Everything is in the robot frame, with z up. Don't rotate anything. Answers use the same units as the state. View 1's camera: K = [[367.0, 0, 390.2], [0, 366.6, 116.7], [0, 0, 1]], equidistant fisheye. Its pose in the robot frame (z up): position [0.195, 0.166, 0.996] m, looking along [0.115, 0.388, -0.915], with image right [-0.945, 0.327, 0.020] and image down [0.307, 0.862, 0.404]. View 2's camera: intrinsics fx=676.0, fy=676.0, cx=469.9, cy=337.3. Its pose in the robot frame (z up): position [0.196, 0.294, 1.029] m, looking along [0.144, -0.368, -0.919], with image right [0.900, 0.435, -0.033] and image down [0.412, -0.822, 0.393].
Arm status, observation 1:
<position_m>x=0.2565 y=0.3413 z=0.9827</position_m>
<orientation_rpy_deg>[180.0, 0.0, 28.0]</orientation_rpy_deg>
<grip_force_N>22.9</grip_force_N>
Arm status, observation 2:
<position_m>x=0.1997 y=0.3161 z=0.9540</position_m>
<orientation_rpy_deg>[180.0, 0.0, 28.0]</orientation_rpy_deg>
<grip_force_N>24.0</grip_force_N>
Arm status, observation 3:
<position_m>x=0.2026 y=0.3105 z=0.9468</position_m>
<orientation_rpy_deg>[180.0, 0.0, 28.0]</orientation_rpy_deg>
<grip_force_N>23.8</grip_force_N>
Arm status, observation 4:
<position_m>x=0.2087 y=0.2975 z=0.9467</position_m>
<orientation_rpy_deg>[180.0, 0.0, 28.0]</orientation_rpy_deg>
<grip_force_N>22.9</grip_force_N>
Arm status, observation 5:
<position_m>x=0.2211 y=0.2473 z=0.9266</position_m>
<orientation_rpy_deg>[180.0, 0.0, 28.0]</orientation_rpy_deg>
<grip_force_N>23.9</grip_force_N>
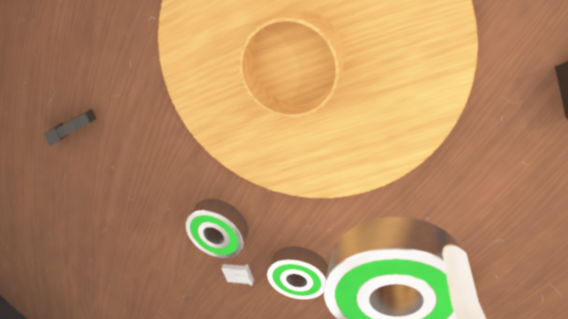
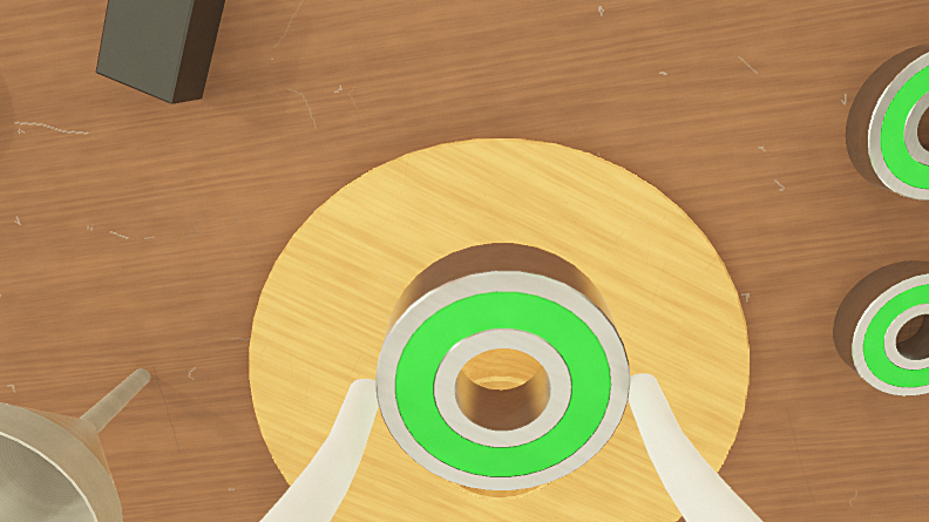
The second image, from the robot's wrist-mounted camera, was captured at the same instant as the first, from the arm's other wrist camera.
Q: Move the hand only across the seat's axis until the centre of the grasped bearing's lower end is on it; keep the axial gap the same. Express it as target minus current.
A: x=0.0288 y=-0.0561 z=0.0000
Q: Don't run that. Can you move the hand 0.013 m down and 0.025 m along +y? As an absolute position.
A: x=0.2211 y=0.2723 z=0.9136
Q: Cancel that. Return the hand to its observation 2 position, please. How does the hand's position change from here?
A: x=-0.0214 y=0.0688 z=0.0274
